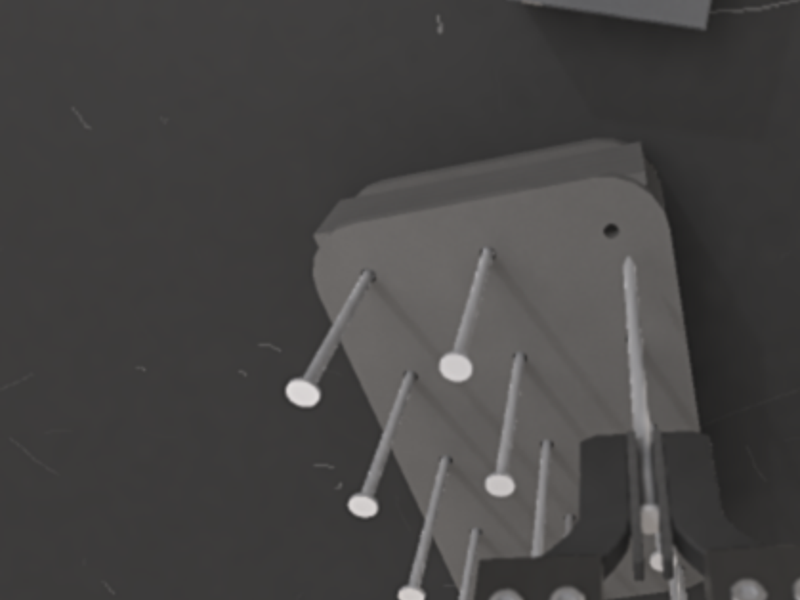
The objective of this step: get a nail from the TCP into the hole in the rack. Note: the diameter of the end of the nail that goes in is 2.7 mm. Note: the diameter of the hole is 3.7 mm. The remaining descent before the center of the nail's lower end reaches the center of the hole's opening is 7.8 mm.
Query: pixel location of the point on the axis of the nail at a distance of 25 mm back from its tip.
(634, 324)
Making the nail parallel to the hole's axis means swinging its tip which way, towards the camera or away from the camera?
away
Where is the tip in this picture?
(628, 256)
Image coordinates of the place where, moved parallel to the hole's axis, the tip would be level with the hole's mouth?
(627, 242)
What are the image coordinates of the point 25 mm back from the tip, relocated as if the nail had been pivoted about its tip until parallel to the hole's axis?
(632, 310)
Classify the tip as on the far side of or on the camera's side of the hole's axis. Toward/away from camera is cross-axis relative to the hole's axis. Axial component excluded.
far side
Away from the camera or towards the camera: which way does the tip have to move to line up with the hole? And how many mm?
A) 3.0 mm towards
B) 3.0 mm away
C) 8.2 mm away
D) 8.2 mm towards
A
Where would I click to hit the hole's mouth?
(611, 231)
